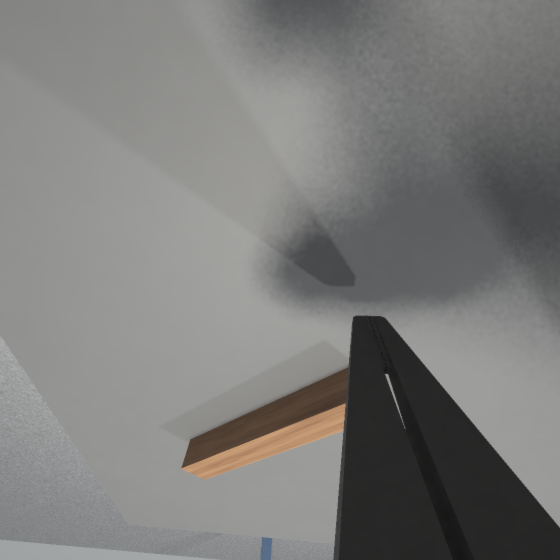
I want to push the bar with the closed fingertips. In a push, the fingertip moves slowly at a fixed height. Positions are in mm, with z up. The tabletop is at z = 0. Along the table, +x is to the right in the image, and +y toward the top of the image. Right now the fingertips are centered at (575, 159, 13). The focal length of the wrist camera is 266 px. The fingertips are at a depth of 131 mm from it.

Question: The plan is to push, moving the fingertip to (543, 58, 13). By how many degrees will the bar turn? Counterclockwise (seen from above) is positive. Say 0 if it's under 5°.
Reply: -17

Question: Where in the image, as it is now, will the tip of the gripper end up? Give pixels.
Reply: (296, 424)

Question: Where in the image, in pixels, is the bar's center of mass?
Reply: (269, 429)

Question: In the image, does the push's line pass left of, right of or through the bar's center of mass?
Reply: Right of it
